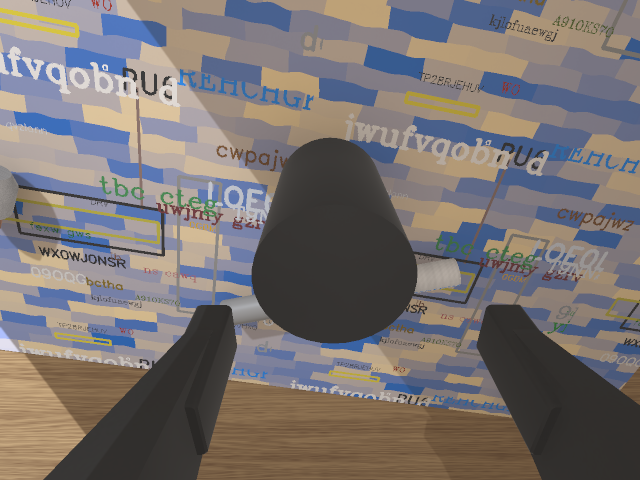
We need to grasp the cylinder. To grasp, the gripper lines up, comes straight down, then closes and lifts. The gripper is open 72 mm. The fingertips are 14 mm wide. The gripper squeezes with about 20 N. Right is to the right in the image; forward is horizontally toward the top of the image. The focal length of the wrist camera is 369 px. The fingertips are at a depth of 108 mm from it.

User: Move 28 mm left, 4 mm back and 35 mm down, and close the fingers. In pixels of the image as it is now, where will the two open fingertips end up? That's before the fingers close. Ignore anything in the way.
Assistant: (182, 273) and (371, 272)

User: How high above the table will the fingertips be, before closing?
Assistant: 68 mm

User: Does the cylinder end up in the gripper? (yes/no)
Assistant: no
